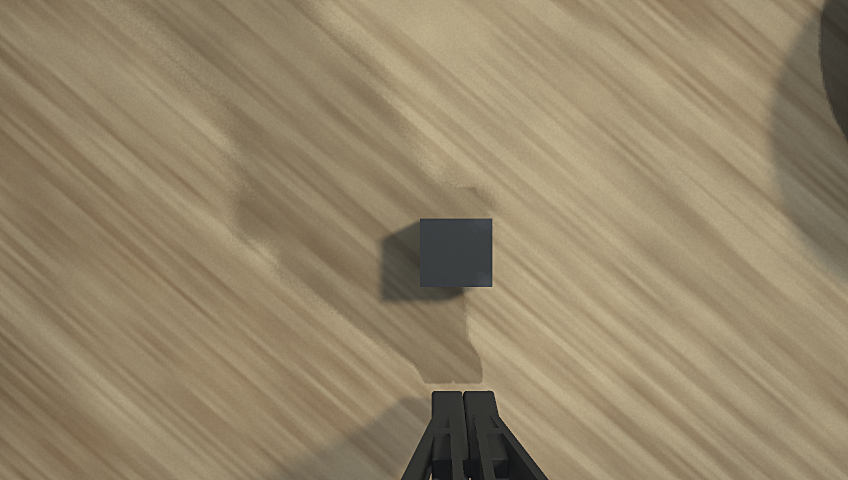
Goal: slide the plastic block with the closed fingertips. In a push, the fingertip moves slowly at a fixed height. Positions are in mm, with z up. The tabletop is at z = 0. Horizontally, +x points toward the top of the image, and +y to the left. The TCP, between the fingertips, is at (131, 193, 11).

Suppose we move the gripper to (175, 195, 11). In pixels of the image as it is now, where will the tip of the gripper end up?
(457, 276)

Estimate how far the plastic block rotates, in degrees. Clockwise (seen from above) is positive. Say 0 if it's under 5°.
0

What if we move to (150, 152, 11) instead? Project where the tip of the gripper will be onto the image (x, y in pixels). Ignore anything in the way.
(579, 346)

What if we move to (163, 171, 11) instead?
(525, 309)
